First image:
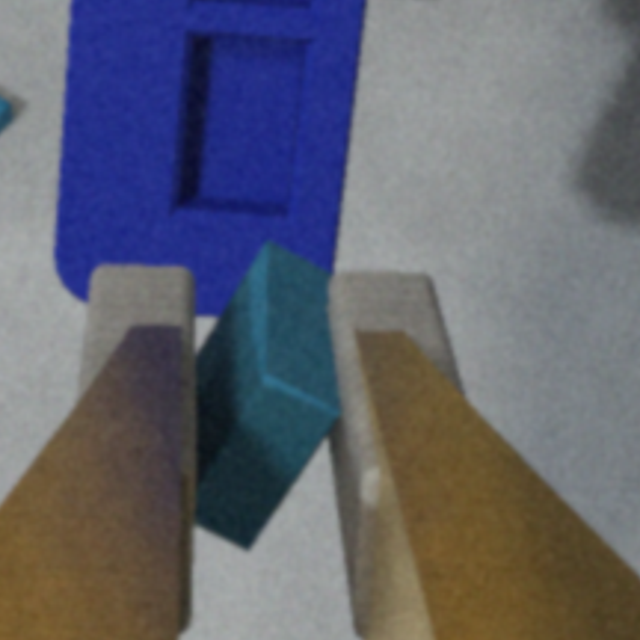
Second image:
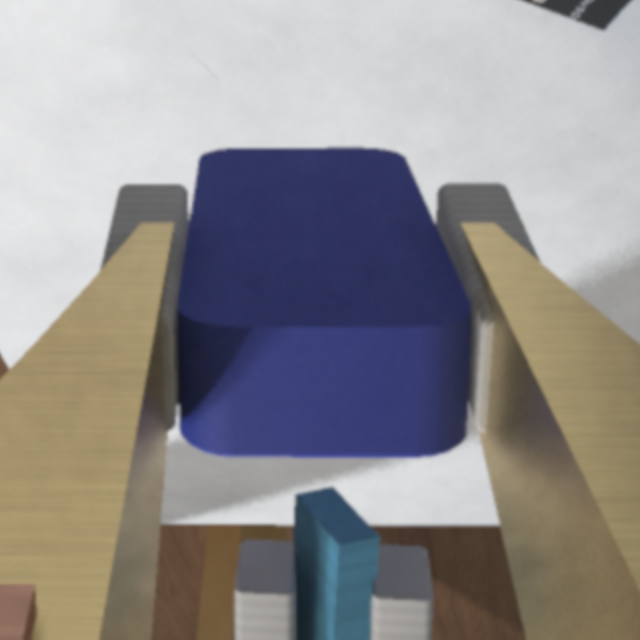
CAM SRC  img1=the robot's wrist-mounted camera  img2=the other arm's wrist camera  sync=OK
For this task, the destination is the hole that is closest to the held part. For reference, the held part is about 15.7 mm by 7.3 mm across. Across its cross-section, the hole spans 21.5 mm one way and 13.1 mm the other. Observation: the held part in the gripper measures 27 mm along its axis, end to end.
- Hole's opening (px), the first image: [241, 130]
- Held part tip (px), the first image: [260, 319]
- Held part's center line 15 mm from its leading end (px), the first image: [258, 394]
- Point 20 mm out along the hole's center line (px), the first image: [246, 194]
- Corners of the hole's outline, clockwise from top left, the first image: [193, 37], [307, 47], [288, 220], [177, 211]
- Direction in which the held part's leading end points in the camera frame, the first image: [0.07, -0.35, 0.93]
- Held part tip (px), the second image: [336, 513]
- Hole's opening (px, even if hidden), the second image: [332, 290]
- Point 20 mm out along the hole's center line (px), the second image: [331, 411]
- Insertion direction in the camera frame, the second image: [-0.01, -0.98, -0.22]
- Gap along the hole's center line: 40.3 mm
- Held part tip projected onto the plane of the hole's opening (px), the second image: [339, 278]
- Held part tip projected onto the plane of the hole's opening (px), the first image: [248, 170]
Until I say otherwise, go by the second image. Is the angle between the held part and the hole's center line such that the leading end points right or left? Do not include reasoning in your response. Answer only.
Right
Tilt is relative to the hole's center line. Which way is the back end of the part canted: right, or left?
It's canted left.
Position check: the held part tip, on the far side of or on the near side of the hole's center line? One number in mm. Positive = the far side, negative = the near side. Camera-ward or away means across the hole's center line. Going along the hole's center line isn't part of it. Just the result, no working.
+4.9
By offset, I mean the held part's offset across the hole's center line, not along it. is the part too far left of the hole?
no
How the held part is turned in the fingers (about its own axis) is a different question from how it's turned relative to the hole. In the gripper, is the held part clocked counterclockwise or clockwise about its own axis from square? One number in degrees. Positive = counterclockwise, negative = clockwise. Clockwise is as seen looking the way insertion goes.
-27.6
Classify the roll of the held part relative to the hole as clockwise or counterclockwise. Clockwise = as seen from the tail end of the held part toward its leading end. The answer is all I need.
Clockwise
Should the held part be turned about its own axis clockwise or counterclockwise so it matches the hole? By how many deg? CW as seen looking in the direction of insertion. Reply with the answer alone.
24.0° counterclockwise
